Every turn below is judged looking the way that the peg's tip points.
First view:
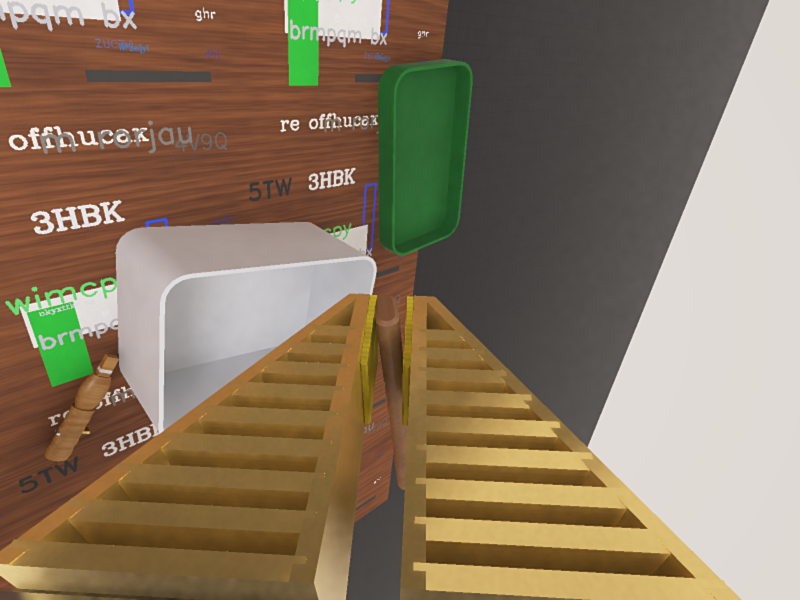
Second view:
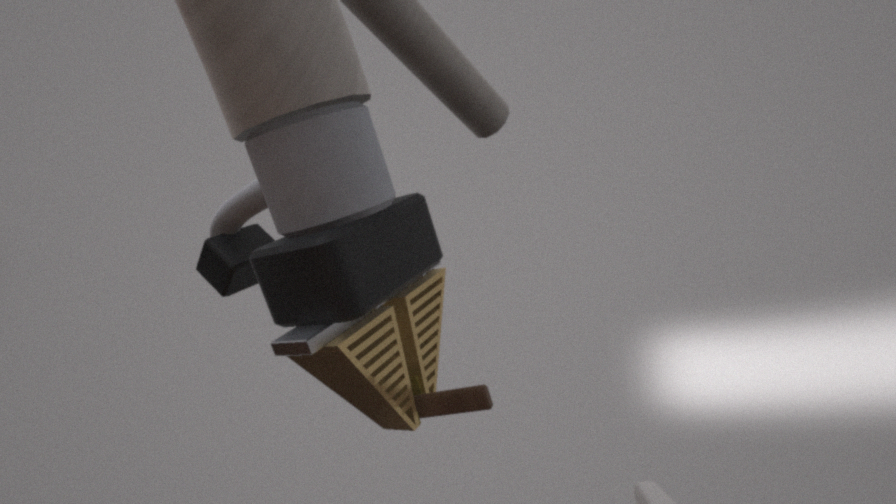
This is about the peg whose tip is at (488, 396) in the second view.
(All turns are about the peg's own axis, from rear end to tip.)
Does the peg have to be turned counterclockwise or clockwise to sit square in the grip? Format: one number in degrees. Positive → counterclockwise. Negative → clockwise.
-9
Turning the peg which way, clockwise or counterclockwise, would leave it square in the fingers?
Clockwise
